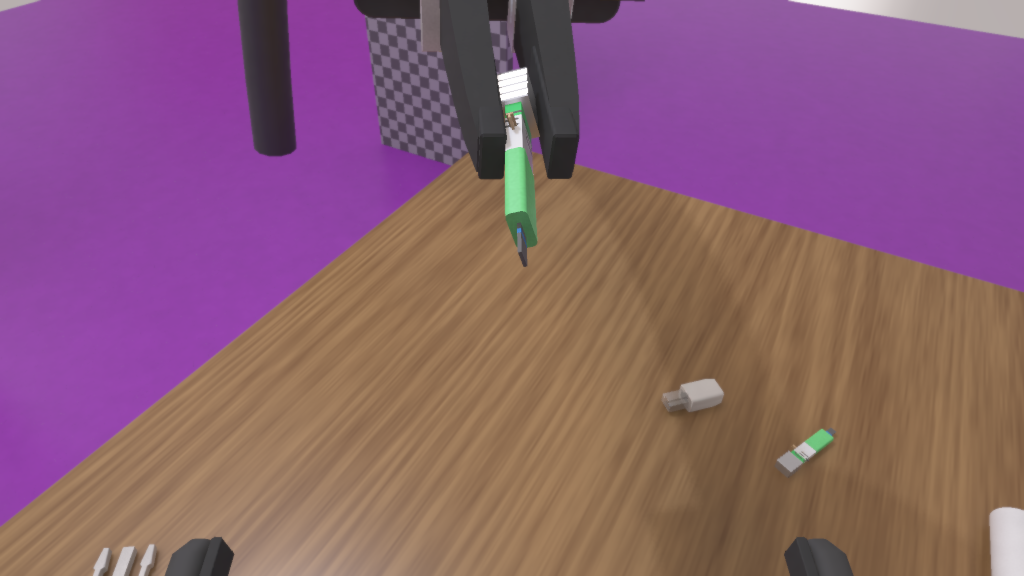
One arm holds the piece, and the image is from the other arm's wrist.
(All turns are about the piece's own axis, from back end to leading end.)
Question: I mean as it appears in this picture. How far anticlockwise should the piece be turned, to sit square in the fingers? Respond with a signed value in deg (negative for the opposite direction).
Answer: -20
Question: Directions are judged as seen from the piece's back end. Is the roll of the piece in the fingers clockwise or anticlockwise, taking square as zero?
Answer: clockwise
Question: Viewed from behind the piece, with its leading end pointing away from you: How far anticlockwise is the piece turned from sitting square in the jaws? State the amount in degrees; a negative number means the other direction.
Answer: -20
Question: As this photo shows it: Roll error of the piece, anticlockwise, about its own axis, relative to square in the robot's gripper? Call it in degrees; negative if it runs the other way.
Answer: 20
